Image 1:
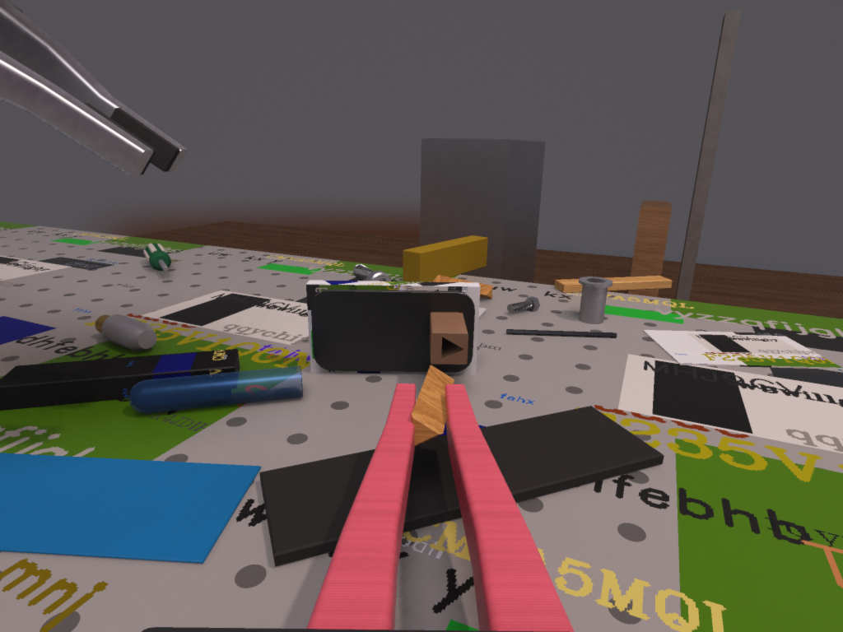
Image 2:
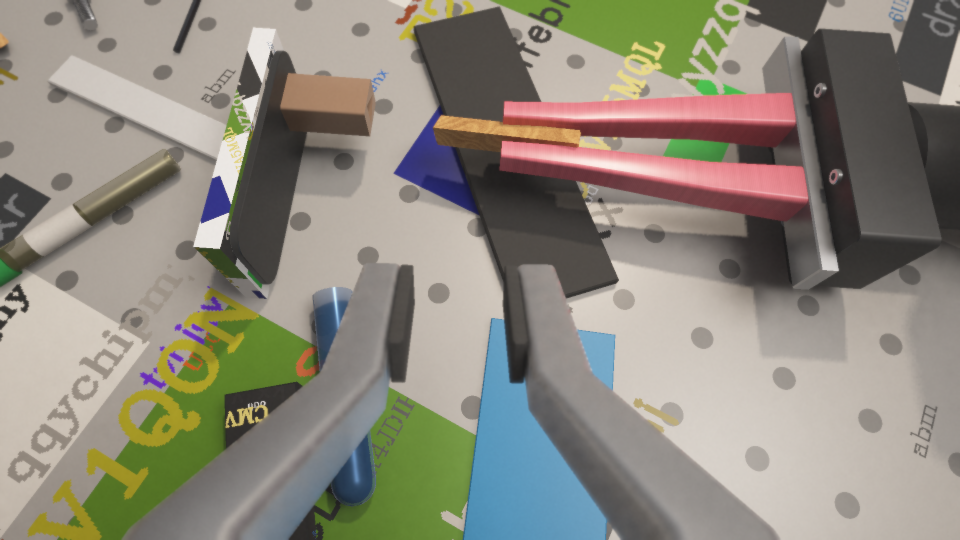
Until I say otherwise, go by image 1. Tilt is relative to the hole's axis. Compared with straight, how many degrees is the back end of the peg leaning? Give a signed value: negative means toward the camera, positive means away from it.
-7.8°
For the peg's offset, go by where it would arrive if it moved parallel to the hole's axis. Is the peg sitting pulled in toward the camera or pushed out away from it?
Pushed out away from the camera, 1.7 mm.
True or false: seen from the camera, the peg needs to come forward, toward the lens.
True
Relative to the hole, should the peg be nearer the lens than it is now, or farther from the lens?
Nearer
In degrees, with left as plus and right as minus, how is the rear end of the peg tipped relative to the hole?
+6.4°
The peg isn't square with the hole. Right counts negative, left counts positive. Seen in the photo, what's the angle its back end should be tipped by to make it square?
-6.4°
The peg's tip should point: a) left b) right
a
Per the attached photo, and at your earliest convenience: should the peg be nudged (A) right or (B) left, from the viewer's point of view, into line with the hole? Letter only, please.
A
